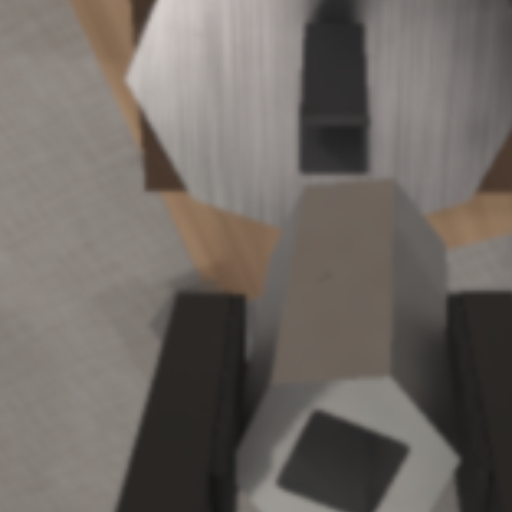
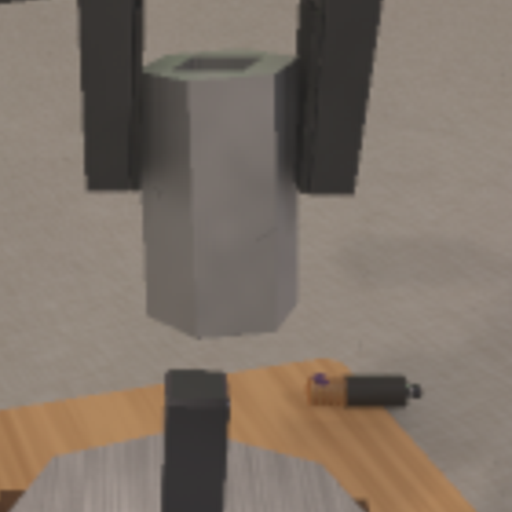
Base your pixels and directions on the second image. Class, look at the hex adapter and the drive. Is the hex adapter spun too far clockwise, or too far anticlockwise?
clockwise
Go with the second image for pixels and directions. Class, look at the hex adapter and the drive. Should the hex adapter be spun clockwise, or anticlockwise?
anticlockwise
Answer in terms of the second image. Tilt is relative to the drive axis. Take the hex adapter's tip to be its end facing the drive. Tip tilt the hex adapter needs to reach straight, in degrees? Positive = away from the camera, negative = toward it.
+7°
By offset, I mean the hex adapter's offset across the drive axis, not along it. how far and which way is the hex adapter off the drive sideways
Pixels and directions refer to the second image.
4.3 mm right
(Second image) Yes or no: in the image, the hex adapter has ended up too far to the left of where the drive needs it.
No
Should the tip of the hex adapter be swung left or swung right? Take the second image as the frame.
It should be swung left.
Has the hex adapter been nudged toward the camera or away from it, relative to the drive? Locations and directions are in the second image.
Toward it
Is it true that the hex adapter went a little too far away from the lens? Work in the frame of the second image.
No
